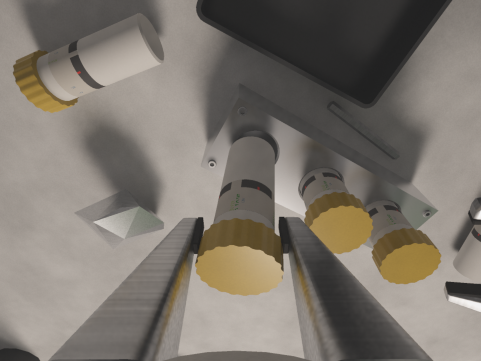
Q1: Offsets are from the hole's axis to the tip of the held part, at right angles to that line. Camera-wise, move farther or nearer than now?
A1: Farther
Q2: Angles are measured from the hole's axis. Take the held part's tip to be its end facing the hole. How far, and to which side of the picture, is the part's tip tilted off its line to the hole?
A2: 6° to the right
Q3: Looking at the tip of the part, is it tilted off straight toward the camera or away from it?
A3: Toward
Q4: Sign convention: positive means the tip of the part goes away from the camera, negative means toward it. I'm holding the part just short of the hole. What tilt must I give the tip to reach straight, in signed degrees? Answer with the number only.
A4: 8
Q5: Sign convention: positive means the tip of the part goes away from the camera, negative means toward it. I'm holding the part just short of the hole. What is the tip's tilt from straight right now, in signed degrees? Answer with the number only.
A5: -8
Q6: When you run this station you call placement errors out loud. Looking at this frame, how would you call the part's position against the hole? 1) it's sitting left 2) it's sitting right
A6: 1
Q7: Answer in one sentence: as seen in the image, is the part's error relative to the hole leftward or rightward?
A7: Its error is leftward.
